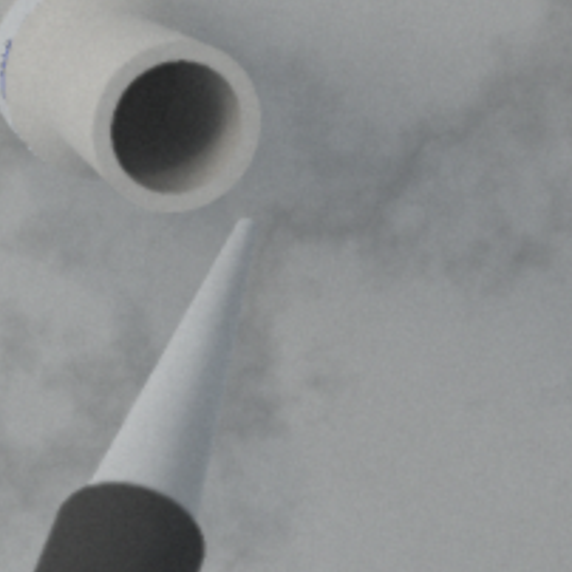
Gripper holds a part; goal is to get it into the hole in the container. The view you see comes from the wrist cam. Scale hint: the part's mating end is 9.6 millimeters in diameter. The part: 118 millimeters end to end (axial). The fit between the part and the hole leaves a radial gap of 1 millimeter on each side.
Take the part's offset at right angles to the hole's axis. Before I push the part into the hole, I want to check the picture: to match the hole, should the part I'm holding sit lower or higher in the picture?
higher
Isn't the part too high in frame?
No
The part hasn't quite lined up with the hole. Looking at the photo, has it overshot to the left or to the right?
It has overshot to the right.
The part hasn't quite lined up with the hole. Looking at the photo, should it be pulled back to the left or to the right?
It should be pulled back to the left.
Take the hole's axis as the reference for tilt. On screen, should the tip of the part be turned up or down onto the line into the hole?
down
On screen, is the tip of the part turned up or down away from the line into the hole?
up
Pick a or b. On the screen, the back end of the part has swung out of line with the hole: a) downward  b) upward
a
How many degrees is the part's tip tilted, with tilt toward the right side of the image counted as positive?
19°
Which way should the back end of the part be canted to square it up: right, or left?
It should be canted right.
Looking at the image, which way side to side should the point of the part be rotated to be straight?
Left
